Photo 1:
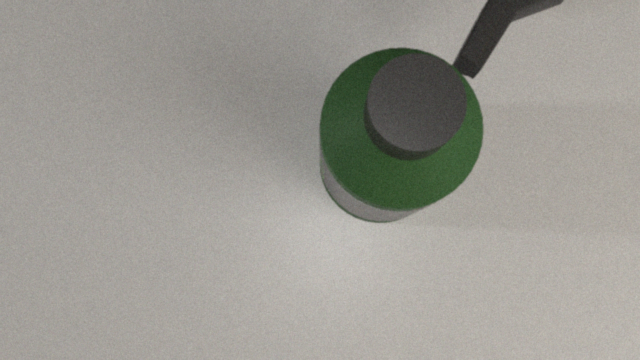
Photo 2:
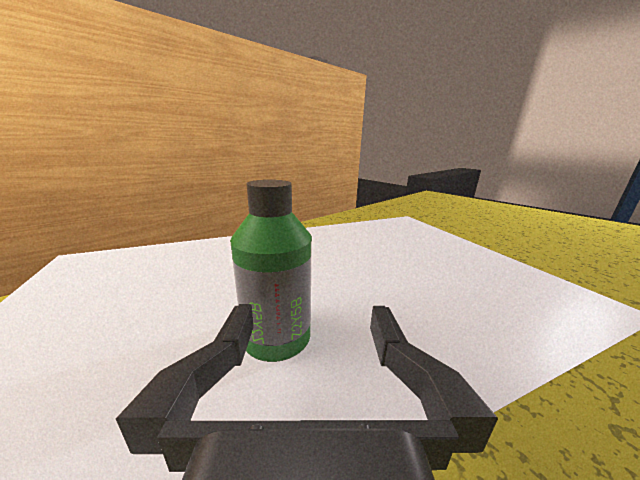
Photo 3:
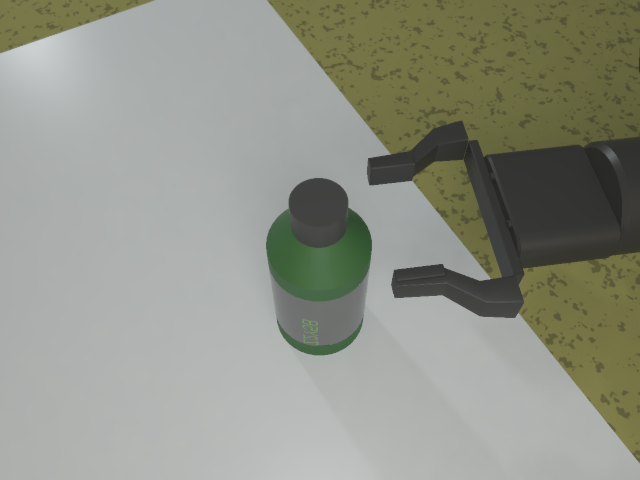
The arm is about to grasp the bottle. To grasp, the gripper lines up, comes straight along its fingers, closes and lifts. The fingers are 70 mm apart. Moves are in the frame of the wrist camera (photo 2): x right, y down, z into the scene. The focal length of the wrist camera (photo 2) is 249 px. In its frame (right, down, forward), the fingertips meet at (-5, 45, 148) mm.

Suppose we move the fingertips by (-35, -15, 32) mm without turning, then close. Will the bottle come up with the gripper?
Yes.

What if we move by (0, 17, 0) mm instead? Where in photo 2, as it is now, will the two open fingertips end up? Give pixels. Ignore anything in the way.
(252, 345) and (371, 345)

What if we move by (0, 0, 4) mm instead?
(254, 313) and (369, 314)
